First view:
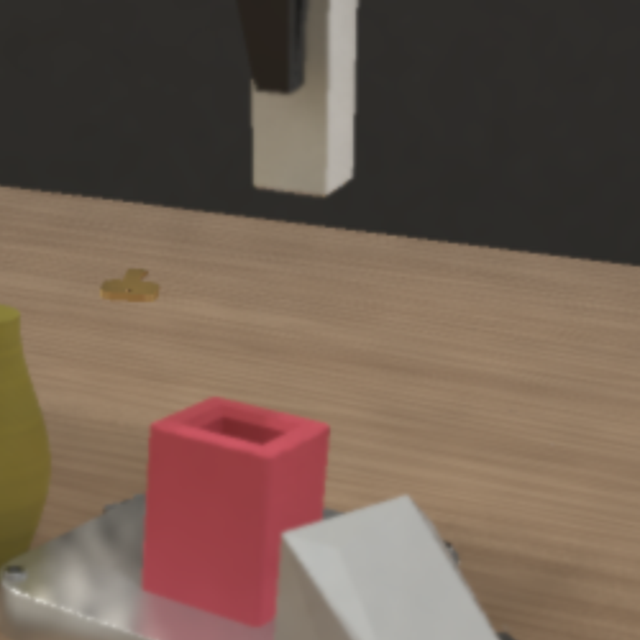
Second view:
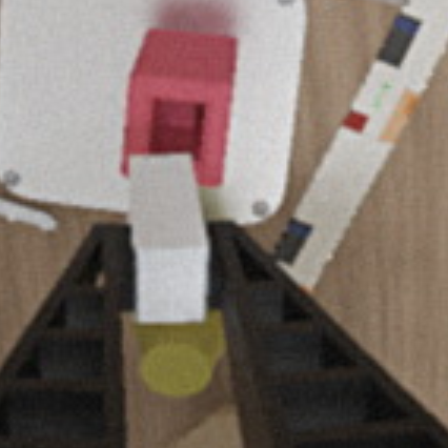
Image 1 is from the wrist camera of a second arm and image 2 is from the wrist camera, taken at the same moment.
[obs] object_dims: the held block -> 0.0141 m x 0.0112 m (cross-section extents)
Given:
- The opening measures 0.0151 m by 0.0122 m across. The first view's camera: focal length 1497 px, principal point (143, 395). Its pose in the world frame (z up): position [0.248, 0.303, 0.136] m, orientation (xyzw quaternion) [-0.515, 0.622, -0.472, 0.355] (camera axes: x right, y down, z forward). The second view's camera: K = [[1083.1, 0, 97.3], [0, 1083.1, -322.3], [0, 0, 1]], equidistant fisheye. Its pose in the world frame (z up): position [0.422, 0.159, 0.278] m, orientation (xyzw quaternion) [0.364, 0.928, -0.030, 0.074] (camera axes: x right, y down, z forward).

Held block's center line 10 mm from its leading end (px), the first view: (303, 129)
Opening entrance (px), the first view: (240, 424)
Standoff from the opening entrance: 47.2 mm
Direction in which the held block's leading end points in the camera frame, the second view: [0.00, 0.00, 1.00]
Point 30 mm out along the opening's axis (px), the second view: (162, 190)
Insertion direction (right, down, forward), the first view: [-0.05, 0.95, 0.30]
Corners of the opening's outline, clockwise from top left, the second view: (152, 100), (205, 105), (199, 164), (146, 158)
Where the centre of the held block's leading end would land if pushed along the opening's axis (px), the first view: (283, 435)
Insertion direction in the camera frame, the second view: [0.16, 0.00, 0.99]
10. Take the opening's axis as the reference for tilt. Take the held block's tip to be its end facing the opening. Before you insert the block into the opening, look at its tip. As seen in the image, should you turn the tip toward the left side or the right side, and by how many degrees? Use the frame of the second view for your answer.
The right side, 9 degrees
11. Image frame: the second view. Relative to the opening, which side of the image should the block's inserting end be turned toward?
Right
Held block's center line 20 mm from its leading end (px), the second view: (164, 238)
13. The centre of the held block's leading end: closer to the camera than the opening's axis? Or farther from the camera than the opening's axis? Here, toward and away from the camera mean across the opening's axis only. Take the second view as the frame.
Closer
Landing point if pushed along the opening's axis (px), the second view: (180, 95)
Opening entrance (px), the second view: (175, 132)
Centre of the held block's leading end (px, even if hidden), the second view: (158, 187)
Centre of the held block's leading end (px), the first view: (302, 184)
